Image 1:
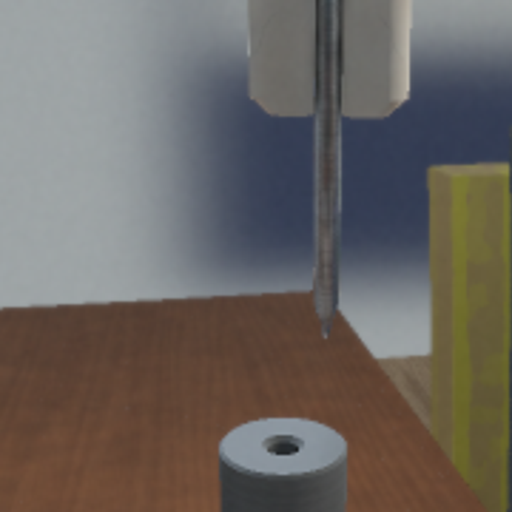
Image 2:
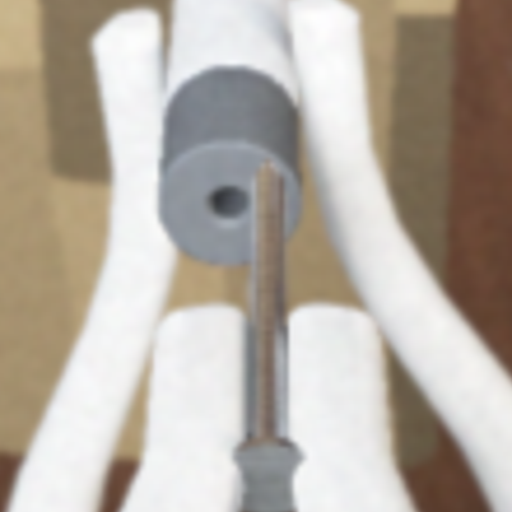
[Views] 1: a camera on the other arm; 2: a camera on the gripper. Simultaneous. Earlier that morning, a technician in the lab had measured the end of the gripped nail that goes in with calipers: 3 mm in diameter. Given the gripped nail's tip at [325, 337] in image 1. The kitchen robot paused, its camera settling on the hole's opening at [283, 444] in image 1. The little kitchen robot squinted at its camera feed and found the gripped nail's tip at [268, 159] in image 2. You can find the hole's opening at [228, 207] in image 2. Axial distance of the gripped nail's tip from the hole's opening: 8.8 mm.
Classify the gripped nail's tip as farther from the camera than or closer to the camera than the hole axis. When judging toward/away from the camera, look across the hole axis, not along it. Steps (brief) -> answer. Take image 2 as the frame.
Image 2: leading end at [268, 159], hole at [228, 207]
Image 1: leading end at [325, 337], hole at [283, 444]
Let g be the gap along the axis, d the offset away from image 2's camera, and s the offset to the right in image 2
s ≈ 3.6 mm
In image 2 it looks -4.4 mm out along the axis: 0.52 g + 0.86 d - 0.02 s = -4.4
In image 1 it looks 12.4 mm out along the axis: 0.88 g - 0.46 d - 0.06 s = 12.4
Solving: g = 8.9 mm, d = -10.4 mm
Answer: closer
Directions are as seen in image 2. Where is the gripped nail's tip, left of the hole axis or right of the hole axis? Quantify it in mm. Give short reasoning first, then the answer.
Leading end at [268, 159], hole at [228, 207]
Gap along the axis ≈ 8.8 mm
Pushed straight in, it lands at [268, 113]
Its miss has a component of 37.7 px right
Scale that way ≈ 10.48 px/mm
Offset = 37.7 / 10.48 = 3.6 mm
Answer: 3.6 mm right
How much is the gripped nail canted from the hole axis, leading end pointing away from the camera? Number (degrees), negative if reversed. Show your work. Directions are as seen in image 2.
Leading end at [268, 159]
30 mm back along its center line: [268, 350]
If it were straight, that would be at [268, 352]
The difference has a component of 2.4 px closer to the camera
At about 10.53 px/mm, that's 2.4 / 10.53 = 0.2 mm
Its rear end leans asin(0.2 / 30) = 0° that way
Answer: 0
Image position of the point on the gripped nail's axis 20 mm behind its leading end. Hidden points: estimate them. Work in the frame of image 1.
[327, 168]
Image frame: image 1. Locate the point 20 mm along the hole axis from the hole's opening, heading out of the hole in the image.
[283, 274]
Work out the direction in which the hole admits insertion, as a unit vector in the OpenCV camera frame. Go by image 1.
[0.00, 0.95, 0.31]
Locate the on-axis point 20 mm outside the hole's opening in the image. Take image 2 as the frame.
[224, 323]
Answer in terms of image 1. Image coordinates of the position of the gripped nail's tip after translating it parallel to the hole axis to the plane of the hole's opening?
[324, 405]
